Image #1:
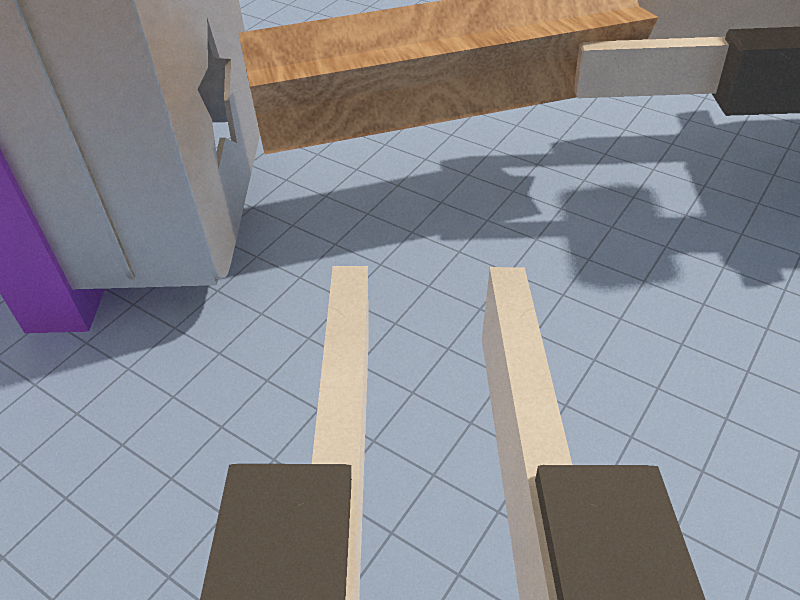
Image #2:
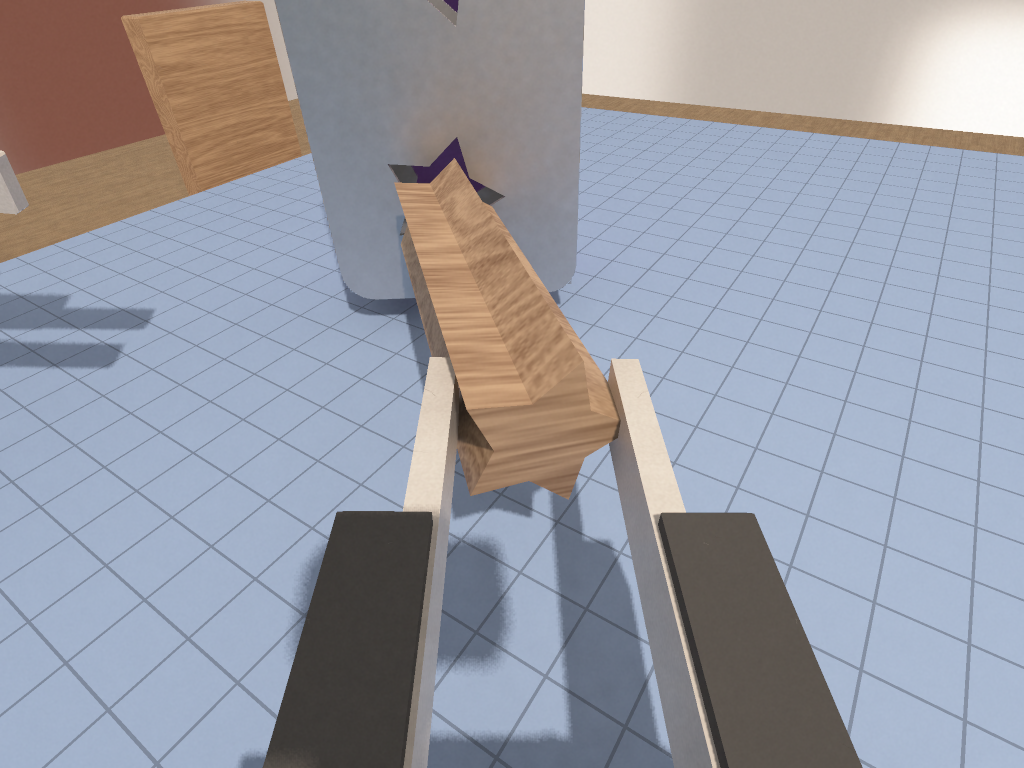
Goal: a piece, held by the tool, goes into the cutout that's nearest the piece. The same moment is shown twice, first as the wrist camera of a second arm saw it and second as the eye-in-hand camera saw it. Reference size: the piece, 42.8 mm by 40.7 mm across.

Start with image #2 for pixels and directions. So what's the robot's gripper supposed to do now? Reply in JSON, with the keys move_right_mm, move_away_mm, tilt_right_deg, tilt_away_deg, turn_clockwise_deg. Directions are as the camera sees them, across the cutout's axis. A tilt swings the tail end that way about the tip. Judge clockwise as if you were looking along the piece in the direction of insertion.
{"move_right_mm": 0.1, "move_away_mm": -0.7, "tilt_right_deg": -14, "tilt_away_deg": 5, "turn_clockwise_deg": -3}
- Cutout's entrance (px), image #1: (219, 96)
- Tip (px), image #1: (252, 97)
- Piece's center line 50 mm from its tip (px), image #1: (385, 74)
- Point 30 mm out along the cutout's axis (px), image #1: (301, 93)
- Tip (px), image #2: (440, 210)
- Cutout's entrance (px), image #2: (443, 199)
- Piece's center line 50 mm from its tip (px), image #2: (463, 260)
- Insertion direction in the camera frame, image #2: [-0.01, -0.62, 0.79]
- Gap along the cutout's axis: 11.9 mm
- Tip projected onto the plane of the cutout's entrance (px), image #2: (443, 200)
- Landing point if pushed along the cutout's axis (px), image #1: (219, 98)
